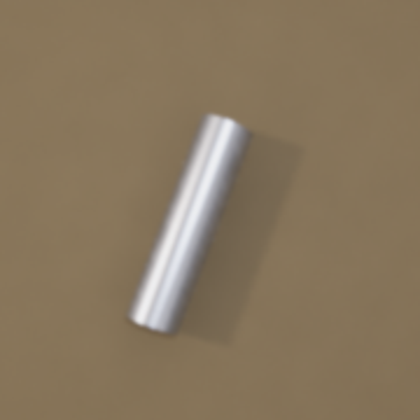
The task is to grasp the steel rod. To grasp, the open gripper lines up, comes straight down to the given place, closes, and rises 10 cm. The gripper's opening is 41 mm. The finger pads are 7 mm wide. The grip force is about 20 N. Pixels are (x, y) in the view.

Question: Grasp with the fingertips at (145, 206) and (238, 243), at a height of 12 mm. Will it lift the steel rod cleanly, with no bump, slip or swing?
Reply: Yes.
